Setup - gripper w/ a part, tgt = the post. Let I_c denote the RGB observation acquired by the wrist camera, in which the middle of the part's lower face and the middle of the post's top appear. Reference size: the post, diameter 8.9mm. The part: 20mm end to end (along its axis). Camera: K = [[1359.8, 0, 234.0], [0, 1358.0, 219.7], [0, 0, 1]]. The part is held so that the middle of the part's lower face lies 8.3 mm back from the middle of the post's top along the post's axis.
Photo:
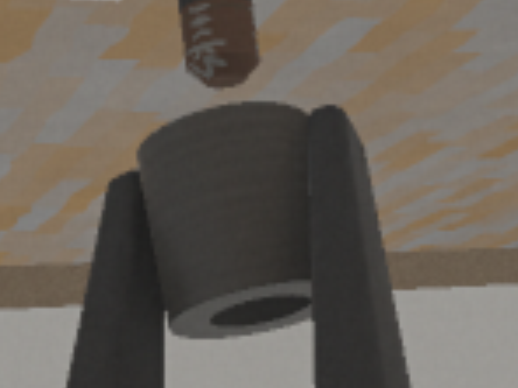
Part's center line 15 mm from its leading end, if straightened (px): (240, 268)
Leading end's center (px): (224, 139)
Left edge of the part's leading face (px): (136, 156)
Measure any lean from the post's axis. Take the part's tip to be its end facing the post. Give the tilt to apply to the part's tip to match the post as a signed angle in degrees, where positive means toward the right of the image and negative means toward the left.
+5°
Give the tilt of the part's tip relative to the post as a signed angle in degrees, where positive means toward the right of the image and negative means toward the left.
-5°
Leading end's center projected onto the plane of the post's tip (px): (215, 69)
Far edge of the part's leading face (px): (228, 169)
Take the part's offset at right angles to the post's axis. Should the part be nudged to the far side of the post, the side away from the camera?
Yes
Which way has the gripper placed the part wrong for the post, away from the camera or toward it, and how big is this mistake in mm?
Toward the camera, 5 mm.
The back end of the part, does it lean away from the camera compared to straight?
No
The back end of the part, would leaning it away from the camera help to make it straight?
Yes
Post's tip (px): (225, 81)
